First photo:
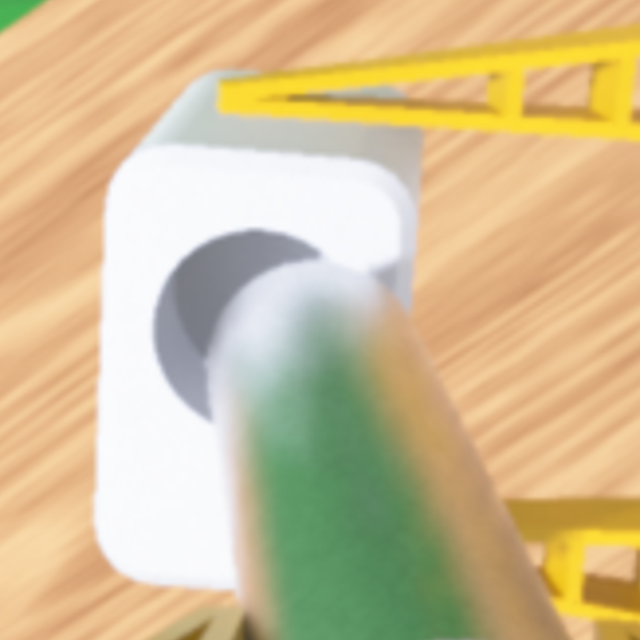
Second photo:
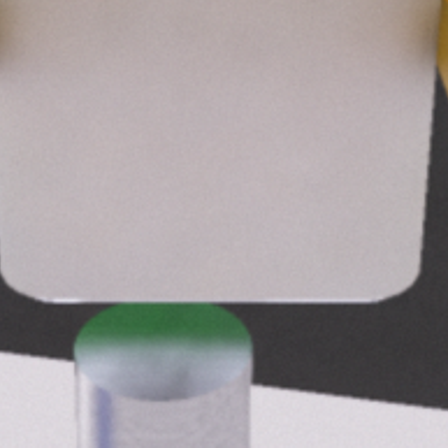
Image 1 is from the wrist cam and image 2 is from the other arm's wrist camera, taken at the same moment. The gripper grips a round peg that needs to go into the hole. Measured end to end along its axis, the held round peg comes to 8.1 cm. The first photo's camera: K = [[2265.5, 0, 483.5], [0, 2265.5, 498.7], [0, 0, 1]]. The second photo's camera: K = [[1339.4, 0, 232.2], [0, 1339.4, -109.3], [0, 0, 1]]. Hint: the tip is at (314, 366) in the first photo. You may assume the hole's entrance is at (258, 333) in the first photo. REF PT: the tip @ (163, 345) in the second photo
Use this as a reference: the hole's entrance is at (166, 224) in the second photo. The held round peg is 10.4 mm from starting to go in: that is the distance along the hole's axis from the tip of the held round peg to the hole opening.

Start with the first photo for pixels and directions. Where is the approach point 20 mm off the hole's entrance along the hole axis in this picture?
(237, 395)

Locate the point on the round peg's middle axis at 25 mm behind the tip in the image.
(343, 457)

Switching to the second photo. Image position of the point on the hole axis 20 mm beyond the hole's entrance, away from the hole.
(168, 381)

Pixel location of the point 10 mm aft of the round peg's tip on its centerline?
(163, 432)

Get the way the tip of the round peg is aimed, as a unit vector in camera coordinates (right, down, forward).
[0.01, -0.96, -0.27]

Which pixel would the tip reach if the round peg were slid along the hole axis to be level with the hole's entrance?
(162, 259)

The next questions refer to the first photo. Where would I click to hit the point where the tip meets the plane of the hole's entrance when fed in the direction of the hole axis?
(321, 336)

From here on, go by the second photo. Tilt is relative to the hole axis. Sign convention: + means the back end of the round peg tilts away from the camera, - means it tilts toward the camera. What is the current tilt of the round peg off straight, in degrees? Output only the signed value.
-8

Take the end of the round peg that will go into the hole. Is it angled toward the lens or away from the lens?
Away from the lens

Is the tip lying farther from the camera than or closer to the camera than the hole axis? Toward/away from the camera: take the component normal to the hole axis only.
closer

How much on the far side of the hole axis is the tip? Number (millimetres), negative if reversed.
-5.4

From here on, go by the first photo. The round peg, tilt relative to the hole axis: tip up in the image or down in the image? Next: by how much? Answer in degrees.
1 deg up

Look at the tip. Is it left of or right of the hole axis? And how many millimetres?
5.4 mm right

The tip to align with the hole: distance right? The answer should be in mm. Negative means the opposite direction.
-5.4
